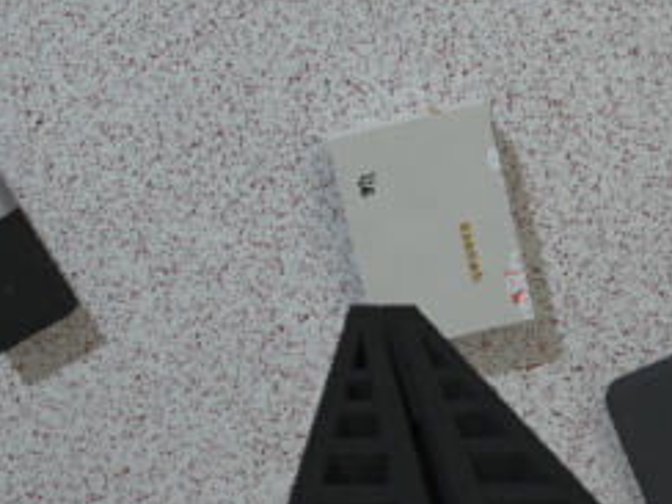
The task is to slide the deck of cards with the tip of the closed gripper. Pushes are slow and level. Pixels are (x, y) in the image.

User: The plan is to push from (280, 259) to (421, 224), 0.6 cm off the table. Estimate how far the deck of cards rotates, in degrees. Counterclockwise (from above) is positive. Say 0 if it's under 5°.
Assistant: 0
